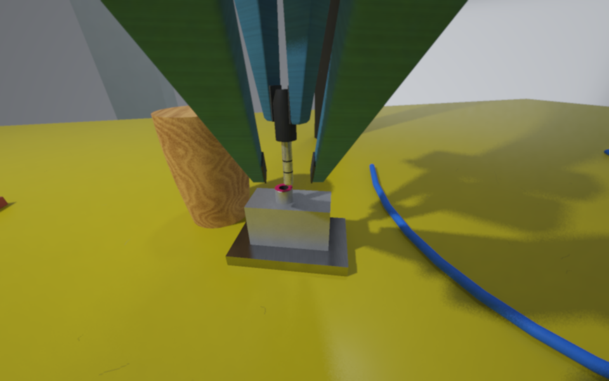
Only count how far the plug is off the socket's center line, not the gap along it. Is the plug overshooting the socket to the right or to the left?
right
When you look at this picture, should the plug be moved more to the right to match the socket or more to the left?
left
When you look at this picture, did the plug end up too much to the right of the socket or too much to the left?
right
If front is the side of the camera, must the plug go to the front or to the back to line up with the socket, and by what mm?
To the back, 2.3 mm.
